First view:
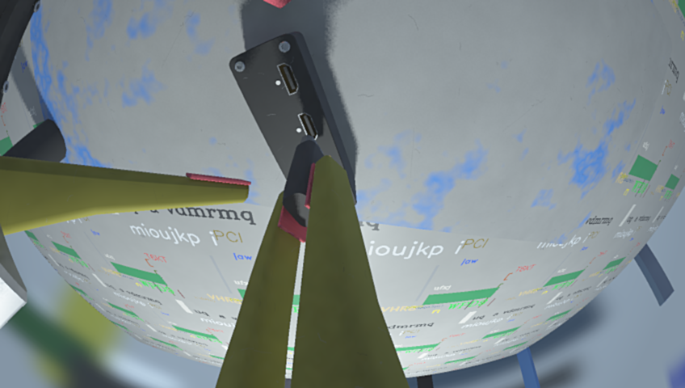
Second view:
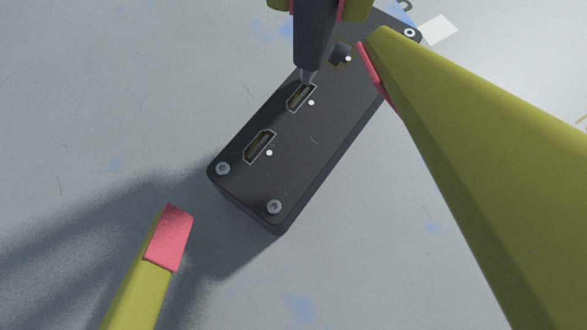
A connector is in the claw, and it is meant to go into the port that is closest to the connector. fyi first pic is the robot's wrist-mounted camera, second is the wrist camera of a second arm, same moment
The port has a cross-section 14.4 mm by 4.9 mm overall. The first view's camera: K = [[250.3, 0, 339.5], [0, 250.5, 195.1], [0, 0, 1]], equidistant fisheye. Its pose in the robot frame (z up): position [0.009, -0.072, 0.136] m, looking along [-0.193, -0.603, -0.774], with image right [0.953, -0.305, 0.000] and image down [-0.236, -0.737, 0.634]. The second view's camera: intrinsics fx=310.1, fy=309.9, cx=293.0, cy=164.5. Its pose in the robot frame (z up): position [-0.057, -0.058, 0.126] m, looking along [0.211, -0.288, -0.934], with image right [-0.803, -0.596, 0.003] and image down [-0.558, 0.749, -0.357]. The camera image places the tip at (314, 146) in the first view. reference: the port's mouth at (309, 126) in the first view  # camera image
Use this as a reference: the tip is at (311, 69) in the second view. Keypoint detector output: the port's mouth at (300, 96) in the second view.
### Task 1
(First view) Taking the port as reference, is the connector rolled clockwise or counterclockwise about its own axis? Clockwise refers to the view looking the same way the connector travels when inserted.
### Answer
Counterclockwise
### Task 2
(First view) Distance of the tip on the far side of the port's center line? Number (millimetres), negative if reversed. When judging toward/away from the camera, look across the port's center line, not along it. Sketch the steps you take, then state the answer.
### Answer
The first view: tip at (314, 146), port at (309, 126)
The second view: tip at (311, 69), port at (300, 96)
Let g be the gap along the axis, d the offset away from the first view's camera, and s the offset to the right in the first view
s ≈ 4.4 mm
In the first view it looks 8.4 mm out along the axis: 0.41 g + 0.91 d - 0.04 s = 8.4
In the second view it looks 3.8 mm across the axis (right is positive): 0.92 d - 0.4 s = 3.8
Solving: g = 7.5 mm, d = 6.0 mm
Answer: 6.0
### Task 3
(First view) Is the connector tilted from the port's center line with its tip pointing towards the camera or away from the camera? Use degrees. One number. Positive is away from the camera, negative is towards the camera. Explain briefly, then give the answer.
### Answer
If it were straight, the connector would be seen about 29° from end-on
It's seen about 29° from end-on
Its tail end leans 29 - 29 = 0°
Answer: 0
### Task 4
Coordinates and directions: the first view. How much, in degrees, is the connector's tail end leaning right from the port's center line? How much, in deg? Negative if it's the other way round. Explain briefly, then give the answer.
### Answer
Tip at (314, 146)
30 mm back along its center line: (307, 184)
If it were straight, that would be at (307, 184)
The difference has a component of 0.0 px left
At about 2.69 px/mm, that's 0.0 / 2.69 = 0.0 mm
Its tail end leans asin(0.0 / 30) = 0° that way
Answer: 0
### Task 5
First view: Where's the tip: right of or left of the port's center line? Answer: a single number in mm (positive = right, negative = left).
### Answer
4.4
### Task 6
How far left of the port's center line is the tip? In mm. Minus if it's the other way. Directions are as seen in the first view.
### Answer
-4.4
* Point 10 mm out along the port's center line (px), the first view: (306, 135)
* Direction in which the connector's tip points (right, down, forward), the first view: [0.00, -0.63, 0.77]
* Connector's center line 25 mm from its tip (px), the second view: (316, 14)
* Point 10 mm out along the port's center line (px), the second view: (300, 80)
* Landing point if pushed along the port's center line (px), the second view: (310, 82)
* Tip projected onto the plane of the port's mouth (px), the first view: (315, 139)
